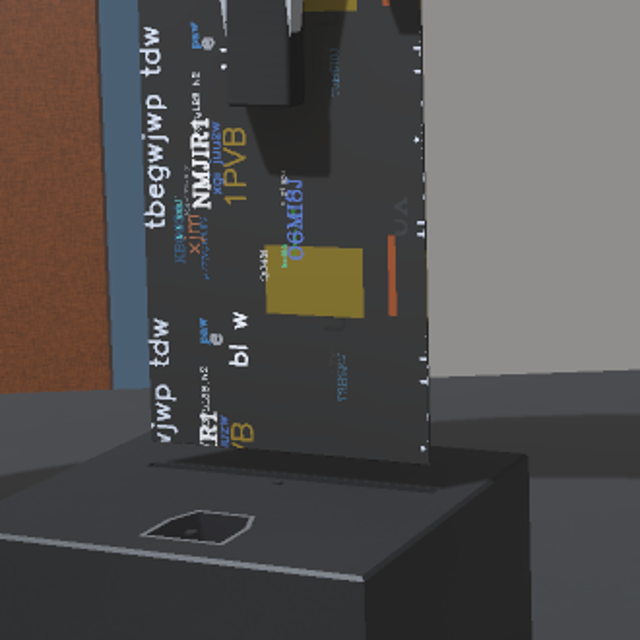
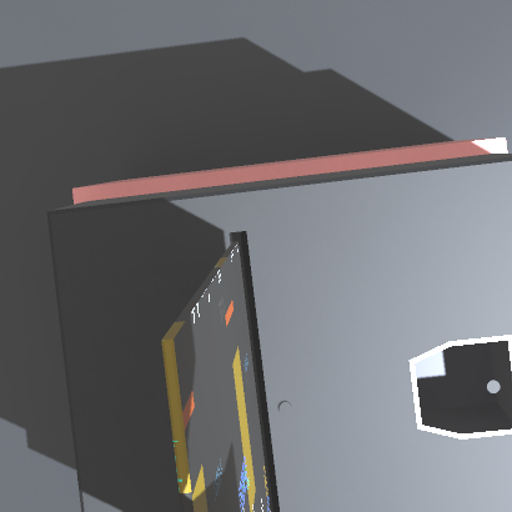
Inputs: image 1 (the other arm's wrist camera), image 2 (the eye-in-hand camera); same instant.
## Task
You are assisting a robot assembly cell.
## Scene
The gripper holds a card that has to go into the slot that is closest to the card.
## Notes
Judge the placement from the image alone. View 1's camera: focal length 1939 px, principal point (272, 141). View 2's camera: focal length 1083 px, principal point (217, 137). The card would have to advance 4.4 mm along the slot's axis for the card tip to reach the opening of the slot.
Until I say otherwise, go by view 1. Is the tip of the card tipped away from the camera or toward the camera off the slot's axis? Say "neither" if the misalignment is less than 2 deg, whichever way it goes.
neither

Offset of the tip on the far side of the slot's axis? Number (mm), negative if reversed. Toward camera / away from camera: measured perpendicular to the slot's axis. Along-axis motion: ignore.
0.4

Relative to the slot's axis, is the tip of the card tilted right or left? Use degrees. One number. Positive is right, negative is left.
0
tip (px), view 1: (286, 452)
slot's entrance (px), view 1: (287, 477)
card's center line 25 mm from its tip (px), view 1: (283, 312)
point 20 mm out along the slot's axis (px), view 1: (284, 365)
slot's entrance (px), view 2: (259, 410)
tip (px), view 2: (256, 419)
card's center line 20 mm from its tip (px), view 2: (250, 456)
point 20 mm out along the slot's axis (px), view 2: (255, 445)
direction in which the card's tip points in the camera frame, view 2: [0.07, 0.01, 1.00]
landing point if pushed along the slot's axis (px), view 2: (257, 412)
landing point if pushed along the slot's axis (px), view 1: (287, 476)

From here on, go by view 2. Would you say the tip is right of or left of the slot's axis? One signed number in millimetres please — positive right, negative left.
-0.3

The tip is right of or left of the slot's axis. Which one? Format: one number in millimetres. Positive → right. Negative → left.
-0.3

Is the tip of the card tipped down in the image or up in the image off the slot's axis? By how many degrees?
0 deg
